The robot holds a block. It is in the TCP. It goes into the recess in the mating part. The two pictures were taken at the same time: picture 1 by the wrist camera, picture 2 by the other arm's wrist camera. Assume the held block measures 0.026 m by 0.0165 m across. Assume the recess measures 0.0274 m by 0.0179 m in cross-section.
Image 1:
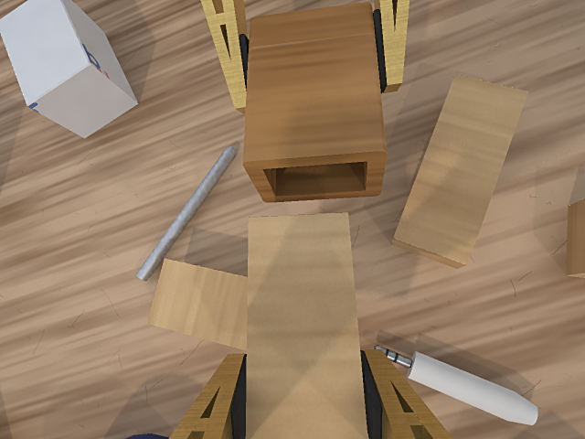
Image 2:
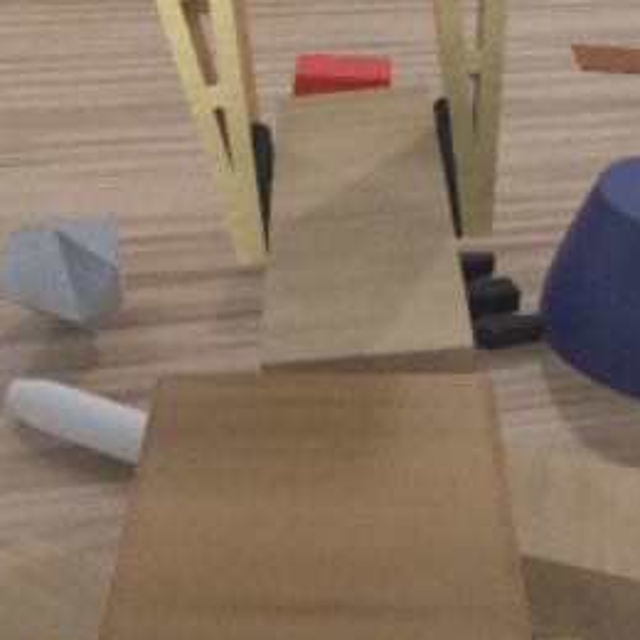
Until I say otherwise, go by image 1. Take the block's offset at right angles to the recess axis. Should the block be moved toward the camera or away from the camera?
toward the camera
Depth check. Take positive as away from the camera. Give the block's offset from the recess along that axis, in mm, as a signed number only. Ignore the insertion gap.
+3.6
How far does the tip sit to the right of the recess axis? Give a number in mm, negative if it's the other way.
-5.2
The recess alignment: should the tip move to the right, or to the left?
right
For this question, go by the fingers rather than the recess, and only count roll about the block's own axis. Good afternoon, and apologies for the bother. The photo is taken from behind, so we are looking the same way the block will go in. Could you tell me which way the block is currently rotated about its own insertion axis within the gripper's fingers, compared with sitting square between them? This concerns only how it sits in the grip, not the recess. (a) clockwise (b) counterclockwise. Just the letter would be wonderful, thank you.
b
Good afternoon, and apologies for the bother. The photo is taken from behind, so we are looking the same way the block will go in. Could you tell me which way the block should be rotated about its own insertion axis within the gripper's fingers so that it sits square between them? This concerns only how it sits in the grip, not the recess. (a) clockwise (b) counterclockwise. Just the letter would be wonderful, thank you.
a
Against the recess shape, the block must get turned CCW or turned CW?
CCW
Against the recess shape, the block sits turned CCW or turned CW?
CW
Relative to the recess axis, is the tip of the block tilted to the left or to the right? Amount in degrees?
2 degrees left
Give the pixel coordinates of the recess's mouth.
(317, 180)
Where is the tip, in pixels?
(299, 225)
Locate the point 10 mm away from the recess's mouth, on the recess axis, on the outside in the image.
(318, 213)
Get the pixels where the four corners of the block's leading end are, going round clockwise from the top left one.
(248, 216), (348, 211), (344, 232), (257, 236)
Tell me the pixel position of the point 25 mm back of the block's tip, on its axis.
(302, 316)
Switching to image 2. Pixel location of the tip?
(371, 403)
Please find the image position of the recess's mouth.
(324, 459)
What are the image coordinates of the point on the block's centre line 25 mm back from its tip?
(365, 279)
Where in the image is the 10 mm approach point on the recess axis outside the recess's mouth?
(326, 397)
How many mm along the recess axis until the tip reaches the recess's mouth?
12.0 mm
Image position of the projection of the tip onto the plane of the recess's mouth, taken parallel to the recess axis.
(373, 476)
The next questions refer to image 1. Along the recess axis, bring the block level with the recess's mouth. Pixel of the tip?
(299, 186)
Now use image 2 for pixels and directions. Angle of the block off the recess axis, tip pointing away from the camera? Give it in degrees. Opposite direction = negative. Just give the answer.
0
